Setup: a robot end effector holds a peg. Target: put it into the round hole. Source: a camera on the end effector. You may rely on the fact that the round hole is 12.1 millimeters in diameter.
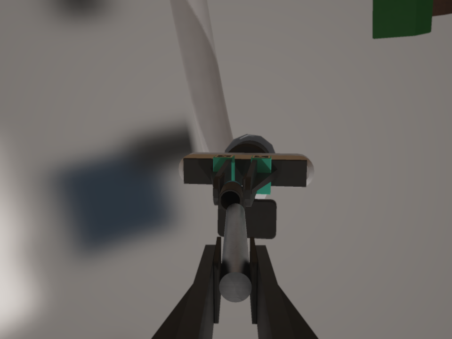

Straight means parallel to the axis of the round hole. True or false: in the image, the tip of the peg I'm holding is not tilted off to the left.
False

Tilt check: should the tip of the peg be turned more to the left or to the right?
right

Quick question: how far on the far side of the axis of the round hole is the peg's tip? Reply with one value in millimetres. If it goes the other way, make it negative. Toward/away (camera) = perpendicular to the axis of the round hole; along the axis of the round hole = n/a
+3

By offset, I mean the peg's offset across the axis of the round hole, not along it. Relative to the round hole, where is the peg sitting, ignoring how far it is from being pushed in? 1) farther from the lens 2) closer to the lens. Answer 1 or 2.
1

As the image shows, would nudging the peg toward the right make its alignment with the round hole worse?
Yes

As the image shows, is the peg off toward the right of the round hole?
Yes

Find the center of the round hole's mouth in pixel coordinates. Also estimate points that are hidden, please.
(230, 200)

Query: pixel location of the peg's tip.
(235, 212)

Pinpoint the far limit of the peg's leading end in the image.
(234, 221)

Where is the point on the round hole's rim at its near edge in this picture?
(231, 191)

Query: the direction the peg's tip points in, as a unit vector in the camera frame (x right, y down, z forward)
[0.03, -0.16, 0.99]

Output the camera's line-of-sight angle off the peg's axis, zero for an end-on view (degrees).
16

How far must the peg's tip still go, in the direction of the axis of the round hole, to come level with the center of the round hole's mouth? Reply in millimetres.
Can't tell exactly from nearly end-on: about 7 to 29 mm. A look from the side would settle it.

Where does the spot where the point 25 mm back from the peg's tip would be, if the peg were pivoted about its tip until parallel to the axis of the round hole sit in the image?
(233, 226)

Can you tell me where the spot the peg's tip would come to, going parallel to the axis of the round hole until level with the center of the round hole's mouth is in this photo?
(236, 207)
